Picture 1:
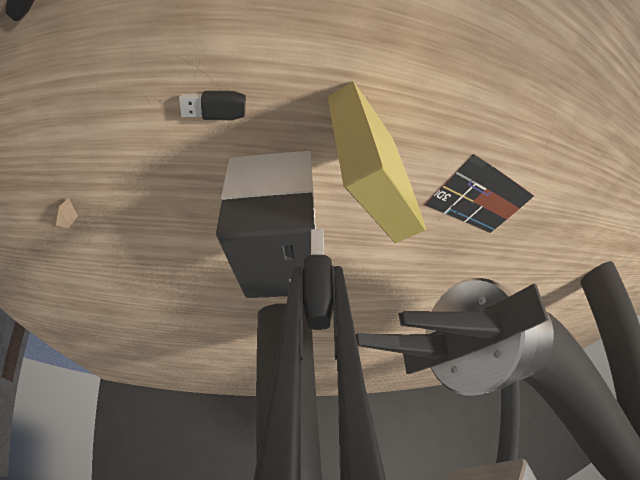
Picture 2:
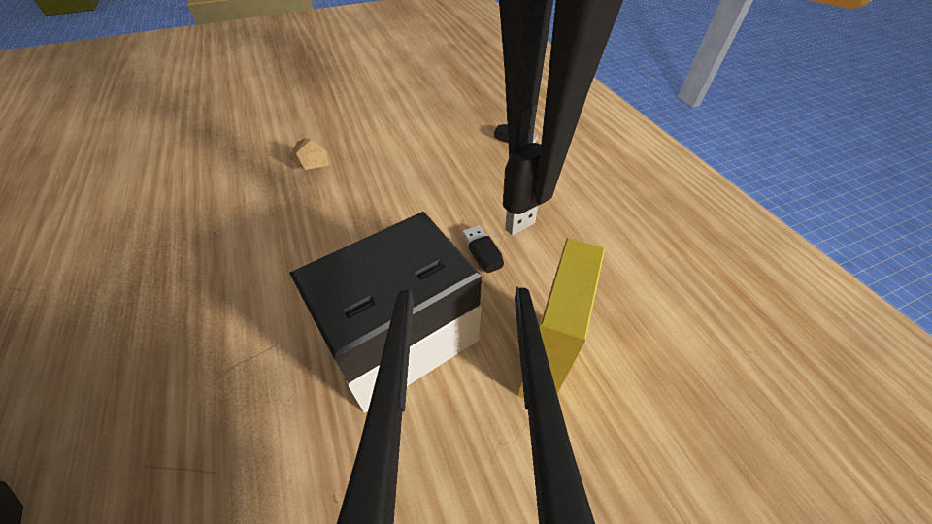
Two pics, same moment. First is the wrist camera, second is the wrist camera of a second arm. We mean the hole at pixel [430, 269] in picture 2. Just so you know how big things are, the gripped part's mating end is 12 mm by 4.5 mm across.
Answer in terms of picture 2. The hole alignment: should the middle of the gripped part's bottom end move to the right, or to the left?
Left
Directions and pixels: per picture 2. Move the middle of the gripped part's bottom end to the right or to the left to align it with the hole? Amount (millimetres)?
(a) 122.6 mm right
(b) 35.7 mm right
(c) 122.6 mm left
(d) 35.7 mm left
d
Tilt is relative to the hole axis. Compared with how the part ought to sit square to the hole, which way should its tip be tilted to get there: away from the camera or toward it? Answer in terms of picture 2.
Away from the camera
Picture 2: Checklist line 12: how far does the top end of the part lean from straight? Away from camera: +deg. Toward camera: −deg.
2°
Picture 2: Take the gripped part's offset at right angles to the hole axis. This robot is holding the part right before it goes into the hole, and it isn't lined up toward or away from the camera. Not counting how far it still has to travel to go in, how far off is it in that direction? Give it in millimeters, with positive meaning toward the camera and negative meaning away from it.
-9.1 mm
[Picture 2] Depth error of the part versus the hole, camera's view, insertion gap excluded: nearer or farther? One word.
farther
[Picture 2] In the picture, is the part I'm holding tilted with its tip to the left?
No
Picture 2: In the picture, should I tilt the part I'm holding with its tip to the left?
Yes
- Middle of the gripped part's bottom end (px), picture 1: (317, 238)
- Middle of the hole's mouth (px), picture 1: (288, 252)
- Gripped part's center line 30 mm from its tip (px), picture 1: (318, 312)
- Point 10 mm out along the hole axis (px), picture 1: (288, 269)
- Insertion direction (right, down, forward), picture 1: [-0.06, -0.81, 0.59]
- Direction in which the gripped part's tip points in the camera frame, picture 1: [-0.01, -0.81, 0.59]
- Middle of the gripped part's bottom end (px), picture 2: (520, 226)
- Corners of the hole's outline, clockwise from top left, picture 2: (414, 272), (439, 259), (445, 266), (420, 280)
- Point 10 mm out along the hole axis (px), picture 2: (428, 254)
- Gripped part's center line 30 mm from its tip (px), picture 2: (527, 161)
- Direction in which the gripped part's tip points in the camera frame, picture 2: [0.02, 0.66, 0.75]
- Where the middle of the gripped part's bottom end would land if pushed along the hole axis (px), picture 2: (515, 256)
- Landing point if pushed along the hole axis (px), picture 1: (315, 203)
